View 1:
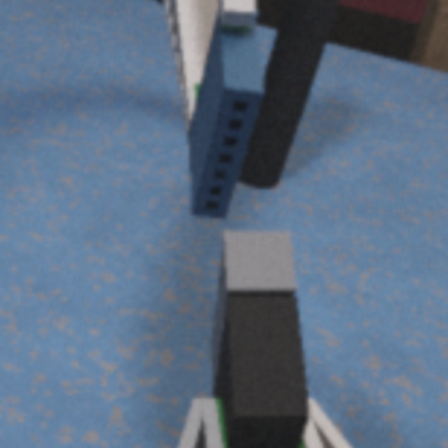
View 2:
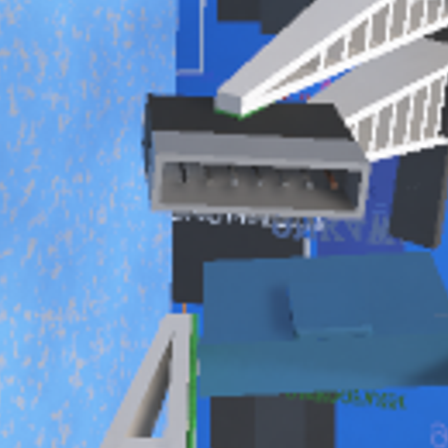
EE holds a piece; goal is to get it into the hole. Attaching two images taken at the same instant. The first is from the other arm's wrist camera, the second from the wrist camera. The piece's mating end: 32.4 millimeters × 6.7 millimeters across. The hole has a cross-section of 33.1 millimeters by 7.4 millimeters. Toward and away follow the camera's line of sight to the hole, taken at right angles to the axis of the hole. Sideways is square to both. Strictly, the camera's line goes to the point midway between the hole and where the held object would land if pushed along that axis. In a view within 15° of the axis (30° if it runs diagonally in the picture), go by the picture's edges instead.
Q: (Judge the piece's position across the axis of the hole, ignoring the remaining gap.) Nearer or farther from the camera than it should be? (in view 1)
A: nearer
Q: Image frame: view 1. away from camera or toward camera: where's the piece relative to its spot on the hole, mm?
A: toward camera, 4.9 mm
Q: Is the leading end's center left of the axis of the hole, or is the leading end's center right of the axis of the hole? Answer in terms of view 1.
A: left
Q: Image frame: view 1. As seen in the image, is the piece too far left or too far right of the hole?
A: Too far left
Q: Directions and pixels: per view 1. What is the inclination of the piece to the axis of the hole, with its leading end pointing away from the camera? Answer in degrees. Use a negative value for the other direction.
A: -6
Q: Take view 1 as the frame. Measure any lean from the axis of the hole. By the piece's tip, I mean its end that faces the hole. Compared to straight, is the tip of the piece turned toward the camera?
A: Yes
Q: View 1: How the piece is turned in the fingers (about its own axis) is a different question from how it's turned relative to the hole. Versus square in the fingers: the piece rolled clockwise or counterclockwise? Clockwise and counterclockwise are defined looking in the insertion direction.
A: counterclockwise
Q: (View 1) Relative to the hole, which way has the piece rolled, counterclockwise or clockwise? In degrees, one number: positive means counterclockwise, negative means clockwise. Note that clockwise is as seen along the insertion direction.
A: 8
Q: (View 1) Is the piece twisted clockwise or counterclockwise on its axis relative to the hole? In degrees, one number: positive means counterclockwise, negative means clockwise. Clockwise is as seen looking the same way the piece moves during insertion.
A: 8
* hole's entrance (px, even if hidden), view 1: (247, 292)
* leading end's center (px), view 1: (225, 158)
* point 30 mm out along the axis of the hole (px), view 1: (237, 152)
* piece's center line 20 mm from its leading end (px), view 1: (220, 86)
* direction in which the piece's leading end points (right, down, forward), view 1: [0.00, 0.67, -0.74]
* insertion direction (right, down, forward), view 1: [0.00, 0.75, -0.67]
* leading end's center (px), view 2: (317, 276)
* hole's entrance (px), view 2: (261, 187)
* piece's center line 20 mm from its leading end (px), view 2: (332, 352)
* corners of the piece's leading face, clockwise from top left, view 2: (204, 260), (429, 250), (429, 293), (205, 303)
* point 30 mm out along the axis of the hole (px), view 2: (295, 275)
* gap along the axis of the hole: 24.7 mm
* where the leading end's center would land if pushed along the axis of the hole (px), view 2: (287, 204)
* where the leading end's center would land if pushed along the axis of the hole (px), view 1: (232, 277)
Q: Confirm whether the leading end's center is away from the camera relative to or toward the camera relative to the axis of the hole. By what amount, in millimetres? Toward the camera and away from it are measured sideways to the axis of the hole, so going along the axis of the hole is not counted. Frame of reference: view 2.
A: away, 4.6 mm
